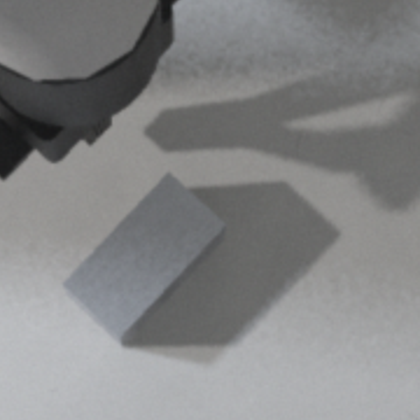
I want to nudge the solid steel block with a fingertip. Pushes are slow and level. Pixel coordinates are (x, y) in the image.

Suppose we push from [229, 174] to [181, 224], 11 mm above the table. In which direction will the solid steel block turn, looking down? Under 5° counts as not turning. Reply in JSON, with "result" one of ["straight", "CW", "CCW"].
{"result": "straight"}
